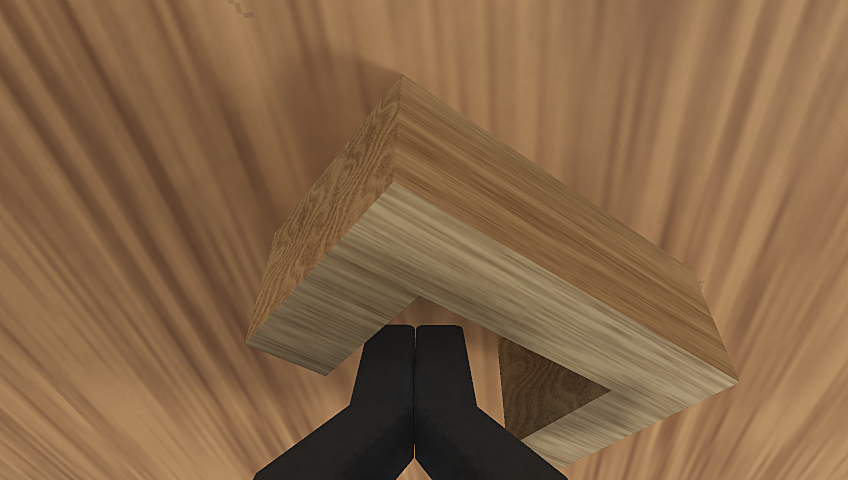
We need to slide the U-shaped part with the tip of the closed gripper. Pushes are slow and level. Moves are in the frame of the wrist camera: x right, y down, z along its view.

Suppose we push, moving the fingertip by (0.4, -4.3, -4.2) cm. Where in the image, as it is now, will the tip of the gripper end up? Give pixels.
(437, 106)

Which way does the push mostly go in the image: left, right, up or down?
up

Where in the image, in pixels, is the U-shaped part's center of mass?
(510, 290)

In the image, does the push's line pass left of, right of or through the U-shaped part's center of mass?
Left of it

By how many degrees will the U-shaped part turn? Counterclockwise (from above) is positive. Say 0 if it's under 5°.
-54

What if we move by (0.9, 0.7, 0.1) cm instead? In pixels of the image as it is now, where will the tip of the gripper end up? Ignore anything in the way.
(458, 390)

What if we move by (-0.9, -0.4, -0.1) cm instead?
(371, 338)
